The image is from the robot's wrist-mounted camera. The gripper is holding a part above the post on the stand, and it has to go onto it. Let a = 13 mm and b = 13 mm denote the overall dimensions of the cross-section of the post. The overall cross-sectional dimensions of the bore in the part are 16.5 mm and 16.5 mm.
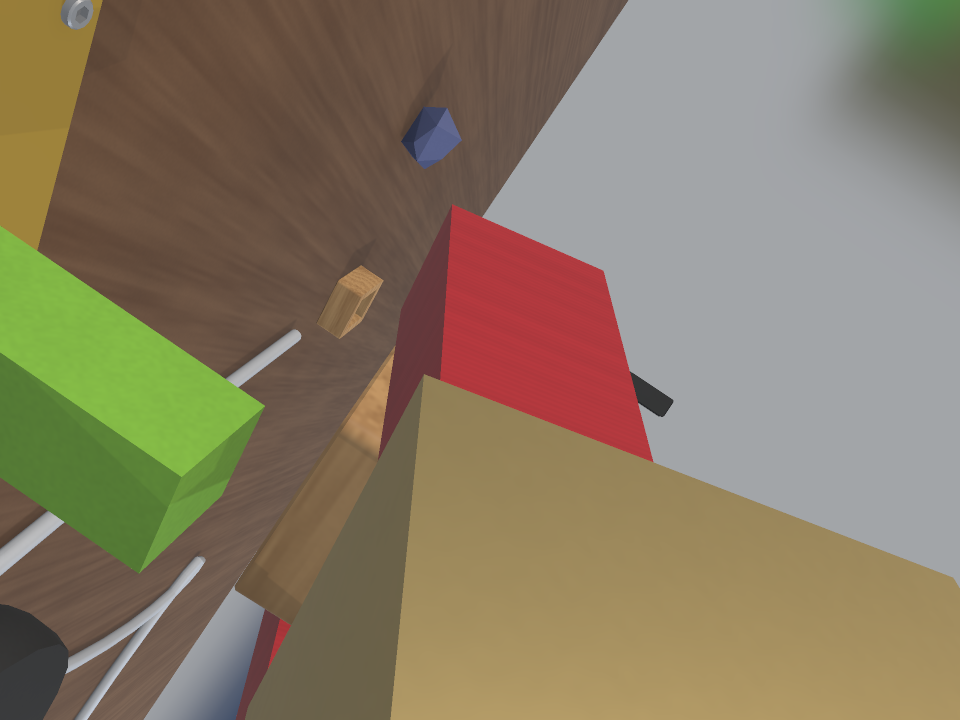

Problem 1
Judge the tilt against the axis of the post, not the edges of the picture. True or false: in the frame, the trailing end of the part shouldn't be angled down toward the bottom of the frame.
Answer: False
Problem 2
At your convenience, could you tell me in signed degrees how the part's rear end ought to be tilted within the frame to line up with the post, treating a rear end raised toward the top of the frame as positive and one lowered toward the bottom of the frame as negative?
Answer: -2°
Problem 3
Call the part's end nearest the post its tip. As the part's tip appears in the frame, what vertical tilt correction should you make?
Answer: Tip tilted up
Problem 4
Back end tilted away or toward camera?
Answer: away
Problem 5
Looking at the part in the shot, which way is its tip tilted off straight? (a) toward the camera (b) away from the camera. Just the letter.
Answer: a
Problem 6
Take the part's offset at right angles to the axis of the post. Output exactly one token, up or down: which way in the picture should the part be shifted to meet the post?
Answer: down
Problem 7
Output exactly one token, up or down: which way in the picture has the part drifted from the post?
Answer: up
